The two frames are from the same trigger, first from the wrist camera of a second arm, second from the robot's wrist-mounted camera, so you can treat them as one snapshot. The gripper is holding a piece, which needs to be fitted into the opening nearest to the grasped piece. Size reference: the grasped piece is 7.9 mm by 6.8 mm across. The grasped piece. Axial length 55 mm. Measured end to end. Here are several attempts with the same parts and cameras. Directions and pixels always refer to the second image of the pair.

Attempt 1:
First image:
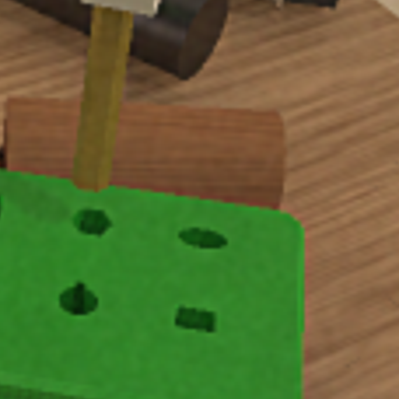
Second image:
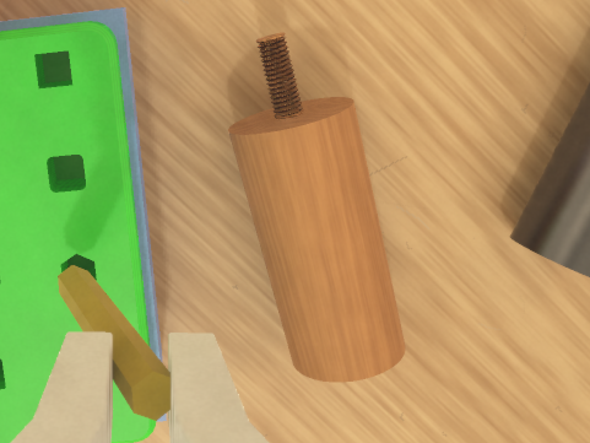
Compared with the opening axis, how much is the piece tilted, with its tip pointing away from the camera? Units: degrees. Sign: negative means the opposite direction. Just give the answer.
+7
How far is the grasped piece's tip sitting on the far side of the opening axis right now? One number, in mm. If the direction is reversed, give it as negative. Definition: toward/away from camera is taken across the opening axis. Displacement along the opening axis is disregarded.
-2
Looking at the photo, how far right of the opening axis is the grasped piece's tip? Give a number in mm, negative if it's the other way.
-1
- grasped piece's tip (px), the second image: [73, 282]
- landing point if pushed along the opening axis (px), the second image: [77, 265]
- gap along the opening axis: 10 mm

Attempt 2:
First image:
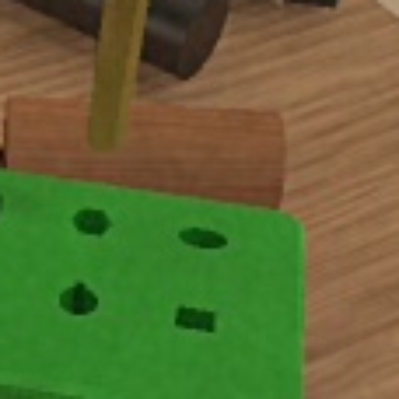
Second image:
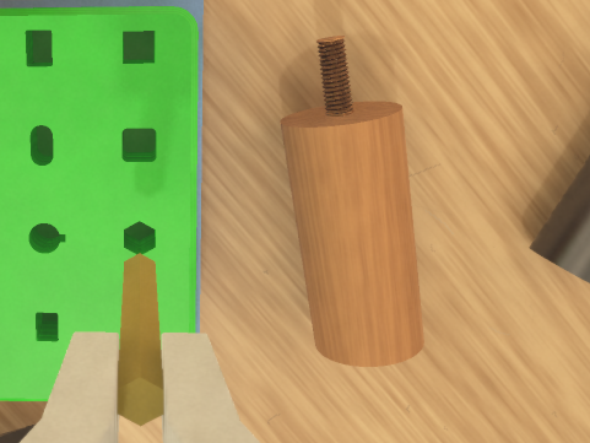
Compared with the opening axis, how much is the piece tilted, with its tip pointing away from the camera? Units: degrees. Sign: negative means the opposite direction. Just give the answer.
0
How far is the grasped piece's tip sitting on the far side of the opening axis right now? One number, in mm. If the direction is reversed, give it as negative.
0
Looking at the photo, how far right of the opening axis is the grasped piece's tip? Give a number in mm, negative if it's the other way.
0
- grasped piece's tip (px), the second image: [139, 270]
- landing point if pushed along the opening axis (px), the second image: [139, 238]
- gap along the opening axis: 22 mm
